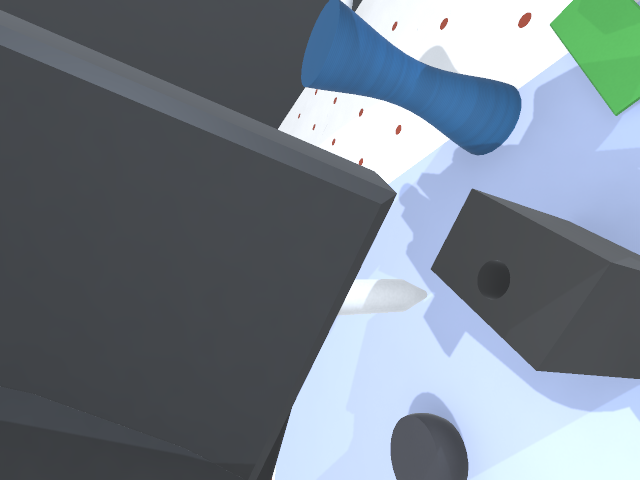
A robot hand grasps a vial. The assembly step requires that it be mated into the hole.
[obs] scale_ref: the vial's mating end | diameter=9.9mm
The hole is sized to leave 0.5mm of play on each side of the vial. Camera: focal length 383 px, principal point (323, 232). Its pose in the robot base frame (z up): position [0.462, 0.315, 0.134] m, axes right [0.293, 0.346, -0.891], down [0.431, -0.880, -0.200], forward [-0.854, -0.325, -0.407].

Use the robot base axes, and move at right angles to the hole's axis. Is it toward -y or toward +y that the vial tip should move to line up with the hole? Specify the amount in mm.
+y, 16.0 mm
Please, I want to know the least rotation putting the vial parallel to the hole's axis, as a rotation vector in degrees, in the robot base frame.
[-8, -4, 0]
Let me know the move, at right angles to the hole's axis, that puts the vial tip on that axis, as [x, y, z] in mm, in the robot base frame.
[15.0, 16.0, 0.0]
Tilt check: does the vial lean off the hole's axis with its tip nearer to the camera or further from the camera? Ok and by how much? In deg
0 deg
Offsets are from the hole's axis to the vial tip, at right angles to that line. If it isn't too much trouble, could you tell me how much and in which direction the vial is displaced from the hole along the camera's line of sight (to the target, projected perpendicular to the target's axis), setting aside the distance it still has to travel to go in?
20.4 mm away from the camera
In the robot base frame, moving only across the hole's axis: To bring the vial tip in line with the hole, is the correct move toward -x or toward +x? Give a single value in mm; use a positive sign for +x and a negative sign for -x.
15.0
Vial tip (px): (424, 294)
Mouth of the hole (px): (493, 279)
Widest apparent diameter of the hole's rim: 40 px
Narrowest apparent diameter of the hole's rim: 33 px
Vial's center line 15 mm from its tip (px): (384, 295)
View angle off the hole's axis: 41 deg
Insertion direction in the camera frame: [0.89, 0.20, 0.41]
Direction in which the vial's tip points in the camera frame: [0.91, 0.04, 0.42]
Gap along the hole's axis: 5.1 mm
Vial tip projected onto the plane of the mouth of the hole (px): (437, 296)
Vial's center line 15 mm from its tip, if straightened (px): (385, 287)
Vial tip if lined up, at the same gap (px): (479, 276)
